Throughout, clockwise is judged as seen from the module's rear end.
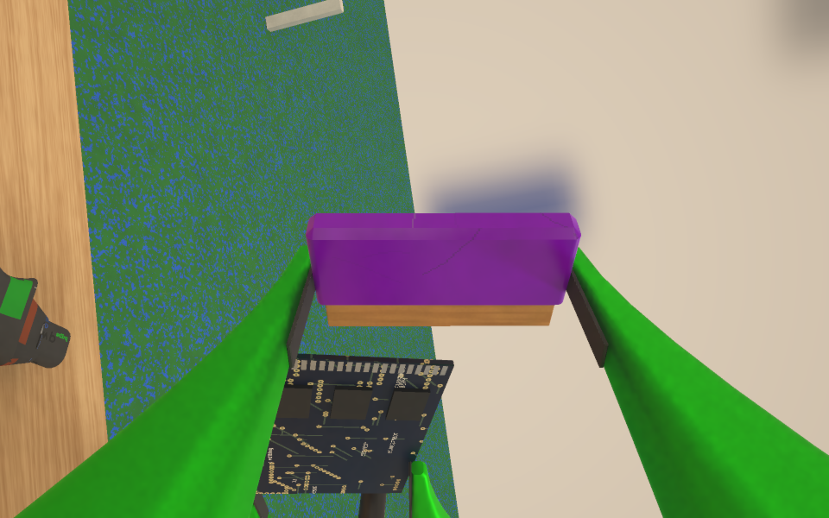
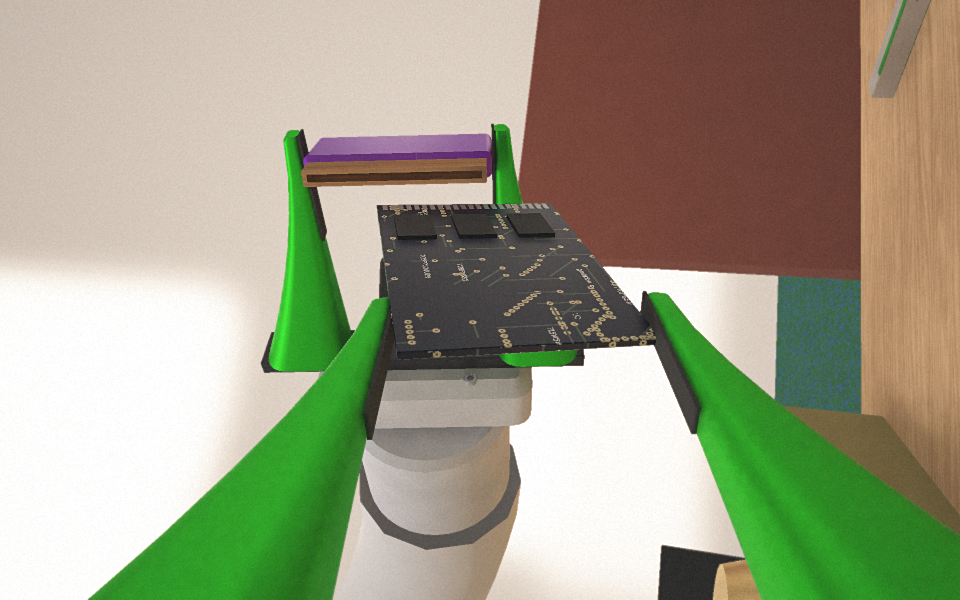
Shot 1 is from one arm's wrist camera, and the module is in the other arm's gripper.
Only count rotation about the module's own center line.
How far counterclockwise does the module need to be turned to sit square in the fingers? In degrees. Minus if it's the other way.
+5
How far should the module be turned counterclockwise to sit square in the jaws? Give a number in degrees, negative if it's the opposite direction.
+5
